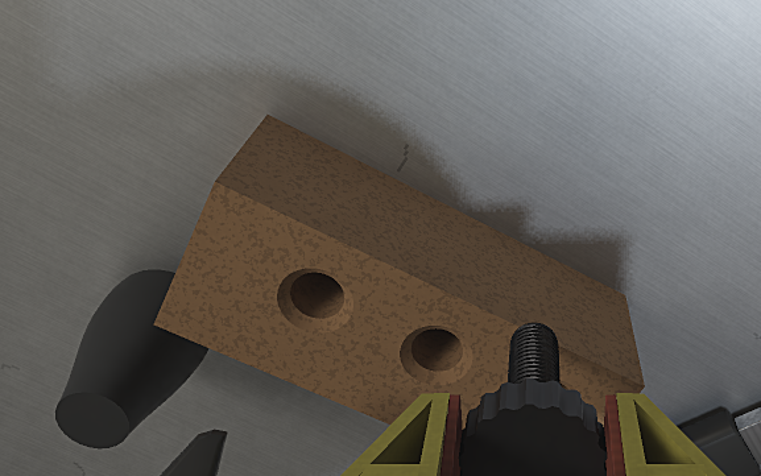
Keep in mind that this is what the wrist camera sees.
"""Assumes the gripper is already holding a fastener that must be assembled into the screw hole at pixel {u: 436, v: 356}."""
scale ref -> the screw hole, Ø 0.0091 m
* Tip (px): [534, 342]
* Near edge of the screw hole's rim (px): [436, 334]
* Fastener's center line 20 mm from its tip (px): [533, 408]
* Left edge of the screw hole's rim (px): [410, 354]
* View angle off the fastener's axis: 28°
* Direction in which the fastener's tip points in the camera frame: [0.01, -0.40, 0.92]
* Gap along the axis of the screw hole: 7.2 mm
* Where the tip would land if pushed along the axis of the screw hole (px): [533, 319]
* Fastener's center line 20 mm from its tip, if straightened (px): [536, 421]
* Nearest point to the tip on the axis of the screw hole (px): [432, 380]
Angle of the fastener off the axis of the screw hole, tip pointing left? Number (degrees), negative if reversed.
-2
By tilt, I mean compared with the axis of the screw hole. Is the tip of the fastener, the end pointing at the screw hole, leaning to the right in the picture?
Yes
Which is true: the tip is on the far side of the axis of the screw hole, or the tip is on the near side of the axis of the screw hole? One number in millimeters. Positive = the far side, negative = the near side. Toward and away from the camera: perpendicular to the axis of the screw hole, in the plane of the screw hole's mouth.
-8.8
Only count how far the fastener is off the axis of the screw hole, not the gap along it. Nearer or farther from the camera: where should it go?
farther
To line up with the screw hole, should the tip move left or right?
Left
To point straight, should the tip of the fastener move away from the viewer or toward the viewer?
toward
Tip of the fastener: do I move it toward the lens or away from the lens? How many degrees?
Toward the lens, 6°
